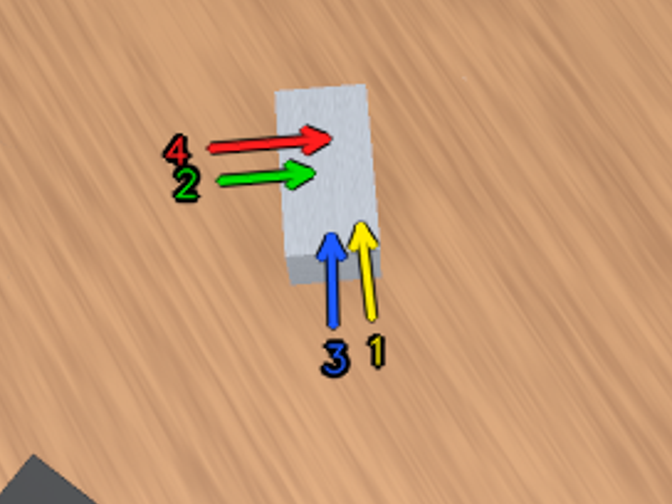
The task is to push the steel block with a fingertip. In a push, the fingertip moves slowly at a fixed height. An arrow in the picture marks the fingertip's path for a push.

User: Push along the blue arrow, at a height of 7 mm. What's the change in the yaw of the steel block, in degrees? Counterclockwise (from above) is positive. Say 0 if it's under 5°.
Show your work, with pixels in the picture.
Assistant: The push goes from [333, 325] to [331, 237].
In the picture, it goes mostly up.
The center of mass is at [328, 184]. Projected to the push's height, it's at [329, 194].
The push's line passes through the center of mass.
Pushing up, through the center of mass, slides it with almost no turn.
Answer: 0
